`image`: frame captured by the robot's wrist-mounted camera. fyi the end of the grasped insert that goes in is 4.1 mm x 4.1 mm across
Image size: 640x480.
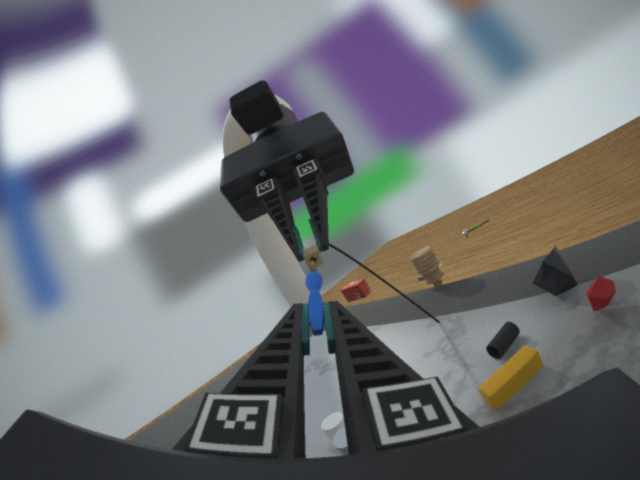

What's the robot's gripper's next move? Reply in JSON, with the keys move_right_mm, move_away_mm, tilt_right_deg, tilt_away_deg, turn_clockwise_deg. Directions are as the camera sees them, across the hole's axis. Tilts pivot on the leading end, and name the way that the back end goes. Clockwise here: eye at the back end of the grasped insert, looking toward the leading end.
{"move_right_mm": 0.6, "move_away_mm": 0.2, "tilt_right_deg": 0, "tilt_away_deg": 0, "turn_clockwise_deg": -17}
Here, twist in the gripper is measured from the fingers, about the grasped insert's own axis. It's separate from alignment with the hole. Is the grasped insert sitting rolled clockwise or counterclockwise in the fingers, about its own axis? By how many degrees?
Hard to tell from this view: somewhere between 7° clockwise and 30° counterclockwise. A closer look or another angle would help.
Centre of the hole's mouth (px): (313, 260)
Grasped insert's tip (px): (312, 264)
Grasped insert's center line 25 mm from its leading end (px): (313, 279)
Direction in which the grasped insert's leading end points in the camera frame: [-0.05, -0.24, 0.97]
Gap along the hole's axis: 8.0 mm
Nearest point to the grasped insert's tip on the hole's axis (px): (313, 264)
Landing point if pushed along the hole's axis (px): (312, 259)
